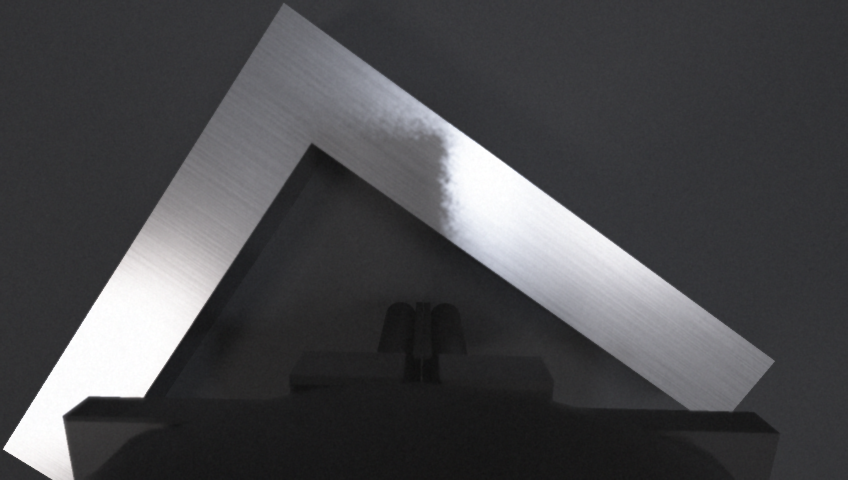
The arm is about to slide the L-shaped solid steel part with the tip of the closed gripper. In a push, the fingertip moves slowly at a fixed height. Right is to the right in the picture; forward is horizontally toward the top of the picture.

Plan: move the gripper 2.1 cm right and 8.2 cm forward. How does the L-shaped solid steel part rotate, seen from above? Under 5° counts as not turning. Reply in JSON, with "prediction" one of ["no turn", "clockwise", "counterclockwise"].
{"prediction": "counterclockwise"}
